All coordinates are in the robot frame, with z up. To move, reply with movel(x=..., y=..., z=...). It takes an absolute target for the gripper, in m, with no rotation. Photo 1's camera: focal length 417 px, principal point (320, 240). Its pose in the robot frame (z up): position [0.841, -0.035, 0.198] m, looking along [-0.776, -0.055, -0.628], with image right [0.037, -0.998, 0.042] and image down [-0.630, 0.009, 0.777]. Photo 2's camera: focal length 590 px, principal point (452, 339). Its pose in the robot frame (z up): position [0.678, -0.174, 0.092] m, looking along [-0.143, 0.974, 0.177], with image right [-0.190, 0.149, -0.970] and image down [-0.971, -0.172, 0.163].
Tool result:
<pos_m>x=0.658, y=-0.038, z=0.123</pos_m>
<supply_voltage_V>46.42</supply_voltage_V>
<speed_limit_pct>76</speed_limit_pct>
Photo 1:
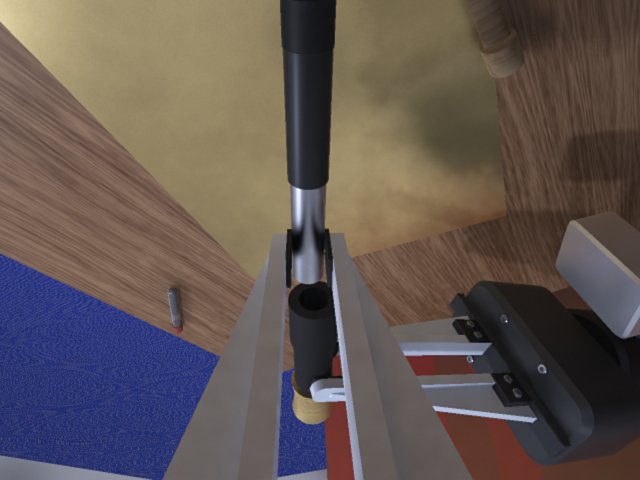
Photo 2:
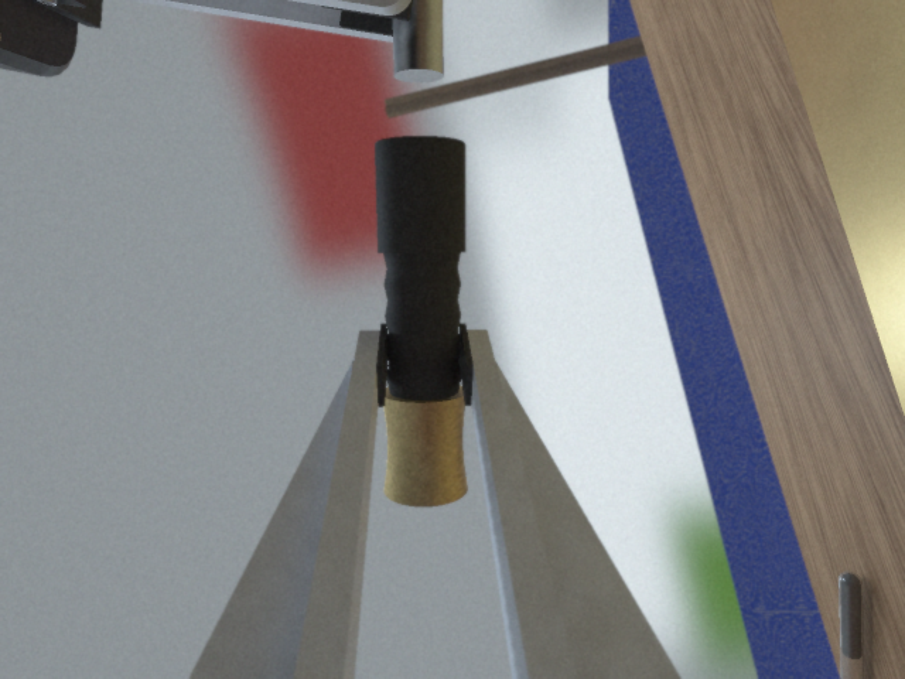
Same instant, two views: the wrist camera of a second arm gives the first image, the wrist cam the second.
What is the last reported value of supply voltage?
46.42 V

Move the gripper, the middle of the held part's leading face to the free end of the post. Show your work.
Now at x=0.658, y=-0.038, z=0.123
Move by x=0.014, y=0.002, z=-0.002
x: 0.658 + 0.014 = 0.672
y: -0.038 + 0.002 = -0.036
z: 0.123 - 0.002 = 0.121
Answer: movel(x=0.672, y=-0.036, z=0.121)

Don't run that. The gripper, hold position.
movel(x=0.658, y=-0.038, z=0.123)
